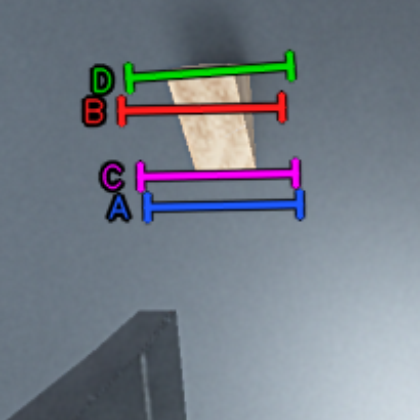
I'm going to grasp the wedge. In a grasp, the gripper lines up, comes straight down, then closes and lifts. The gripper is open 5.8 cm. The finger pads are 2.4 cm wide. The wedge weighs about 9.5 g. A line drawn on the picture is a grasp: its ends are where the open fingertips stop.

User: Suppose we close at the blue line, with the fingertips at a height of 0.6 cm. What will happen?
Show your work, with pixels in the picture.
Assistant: Open fingertips: [147, 207] and [299, 204]
Way in: clear.
Between the pads: nothing. They close 0.6 cm to the side of it.
Answer: The fingers miss it, and close on air.
